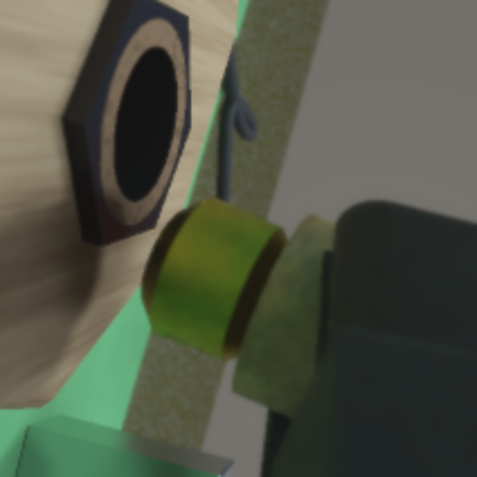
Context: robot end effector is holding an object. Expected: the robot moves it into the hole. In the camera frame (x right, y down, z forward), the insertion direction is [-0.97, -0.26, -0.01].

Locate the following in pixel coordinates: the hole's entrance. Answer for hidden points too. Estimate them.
[148, 126]
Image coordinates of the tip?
[167, 257]
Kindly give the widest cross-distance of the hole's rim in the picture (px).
158 px
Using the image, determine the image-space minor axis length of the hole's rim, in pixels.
60 px
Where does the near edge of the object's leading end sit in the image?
[148, 257]
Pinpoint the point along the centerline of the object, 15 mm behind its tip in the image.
[282, 307]
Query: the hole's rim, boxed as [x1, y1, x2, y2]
[112, 45, 177, 202]
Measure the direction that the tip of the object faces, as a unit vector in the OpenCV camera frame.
[-0.92, -0.40, -0.02]
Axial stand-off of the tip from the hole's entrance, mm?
6.1 mm
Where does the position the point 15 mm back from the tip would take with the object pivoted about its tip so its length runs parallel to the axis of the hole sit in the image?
[287, 289]
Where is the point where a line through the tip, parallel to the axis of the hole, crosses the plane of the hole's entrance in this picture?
[117, 244]
